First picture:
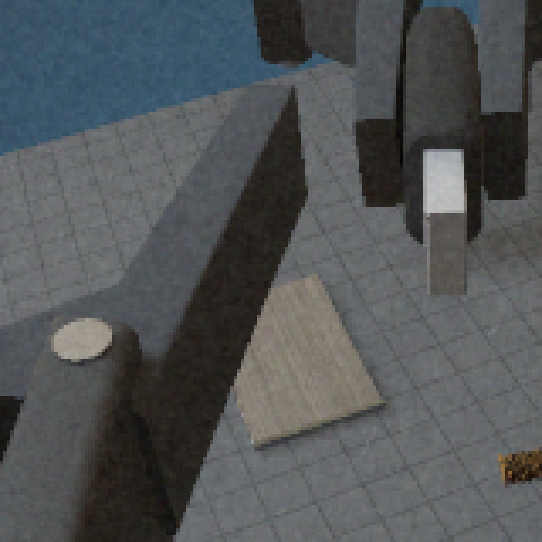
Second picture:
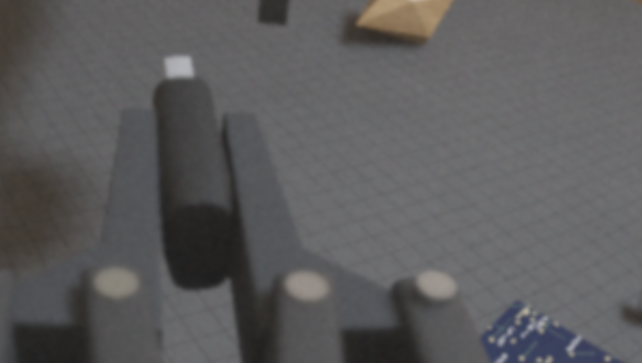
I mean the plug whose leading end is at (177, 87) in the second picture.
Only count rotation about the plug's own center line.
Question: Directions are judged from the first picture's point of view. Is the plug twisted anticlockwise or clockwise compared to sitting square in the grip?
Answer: Clockwise
